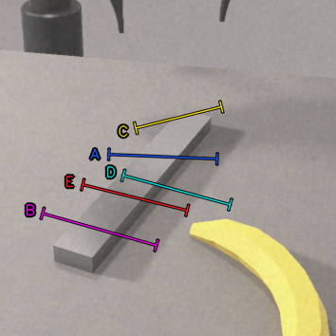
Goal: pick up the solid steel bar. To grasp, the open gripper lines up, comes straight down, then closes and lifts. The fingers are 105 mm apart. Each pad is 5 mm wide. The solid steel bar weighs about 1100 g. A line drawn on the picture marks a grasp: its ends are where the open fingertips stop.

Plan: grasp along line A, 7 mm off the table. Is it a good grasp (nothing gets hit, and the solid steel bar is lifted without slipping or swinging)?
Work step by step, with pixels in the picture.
Open fingertips: (108, 154) and (217, 158)
Way in: clear.
The fingers overlap it by 9 mm from their tips.
Width at the pads: 38 mm
Once gripped, the pads press on it about 20° from head-on.
Weight: about 1100 g
Center of mass: (143, 179), 47 mm horizontally from the middle of where it's gripped
That's more twist than the pads can resist.
Answer: No
